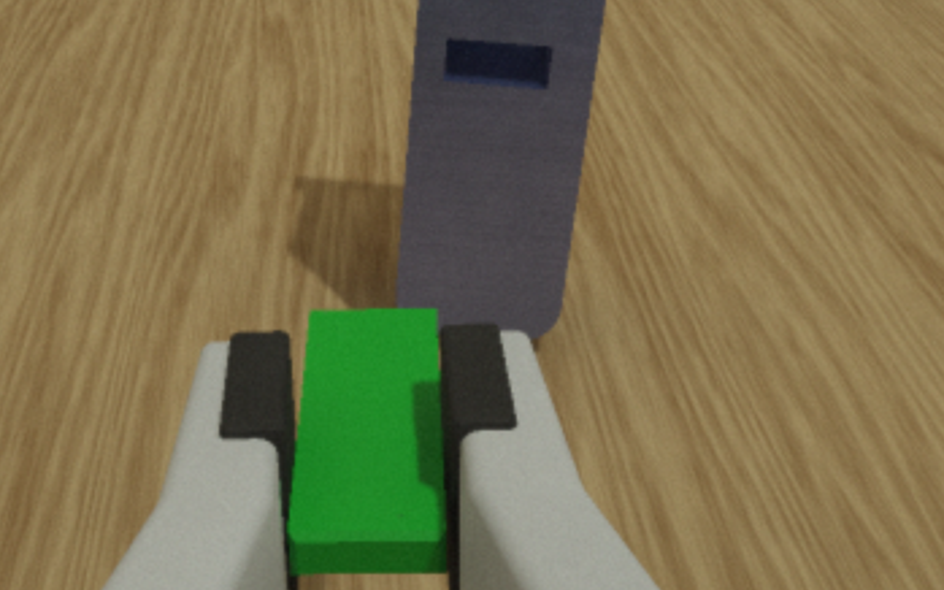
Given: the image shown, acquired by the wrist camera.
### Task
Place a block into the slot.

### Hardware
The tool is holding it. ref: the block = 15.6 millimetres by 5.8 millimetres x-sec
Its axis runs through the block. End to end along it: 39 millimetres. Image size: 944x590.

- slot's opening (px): (497, 64)
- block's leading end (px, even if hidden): (373, 325)
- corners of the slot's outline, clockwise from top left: (447, 38), (553, 47), (547, 90), (443, 81)
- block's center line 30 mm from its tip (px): (369, 491)
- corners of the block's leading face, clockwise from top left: (316, 311), (430, 309), (430, 338), (317, 339)
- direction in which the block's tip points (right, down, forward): [0.02, -0.48, 0.87]
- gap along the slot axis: 69 mm
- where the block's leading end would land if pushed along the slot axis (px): (407, 97)
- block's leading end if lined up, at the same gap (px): (495, 285)
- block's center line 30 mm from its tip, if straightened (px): (349, 484)
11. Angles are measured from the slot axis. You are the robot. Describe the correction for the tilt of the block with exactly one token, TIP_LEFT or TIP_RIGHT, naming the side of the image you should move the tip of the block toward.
TIP_RIGHT
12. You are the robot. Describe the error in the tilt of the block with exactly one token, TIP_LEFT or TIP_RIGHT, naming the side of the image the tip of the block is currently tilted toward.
TIP_LEFT
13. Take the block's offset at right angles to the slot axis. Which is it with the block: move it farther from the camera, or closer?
Move it closer to the camera, 7 mm.
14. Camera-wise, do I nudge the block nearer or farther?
nearer
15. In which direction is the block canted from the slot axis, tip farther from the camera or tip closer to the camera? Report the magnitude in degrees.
closer, 1°
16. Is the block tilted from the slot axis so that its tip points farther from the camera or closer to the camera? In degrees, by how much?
closer, 1°
